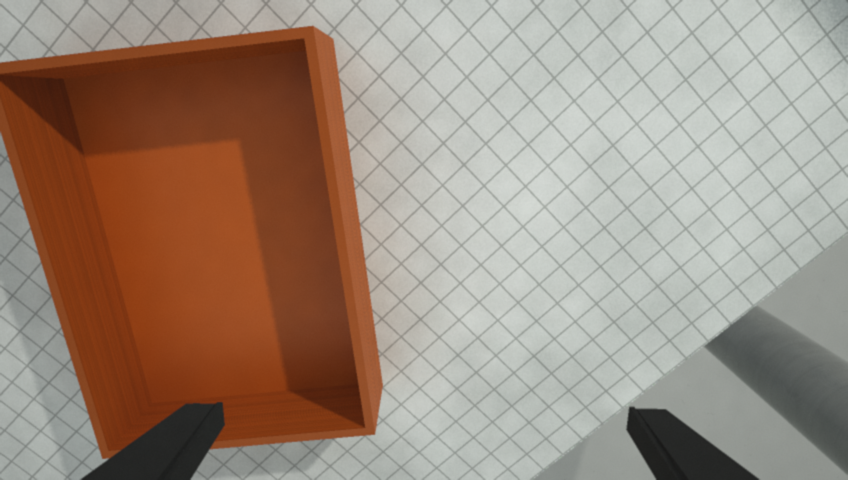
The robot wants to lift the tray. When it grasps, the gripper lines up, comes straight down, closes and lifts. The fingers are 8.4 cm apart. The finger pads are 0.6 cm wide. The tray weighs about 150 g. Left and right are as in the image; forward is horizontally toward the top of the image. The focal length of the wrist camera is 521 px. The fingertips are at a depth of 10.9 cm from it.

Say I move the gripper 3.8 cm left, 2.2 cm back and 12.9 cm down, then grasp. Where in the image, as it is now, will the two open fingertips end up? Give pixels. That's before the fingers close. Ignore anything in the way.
(251, 292) and (434, 294)

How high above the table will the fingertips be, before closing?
2.5 cm

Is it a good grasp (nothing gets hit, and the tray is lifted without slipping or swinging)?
Yes.
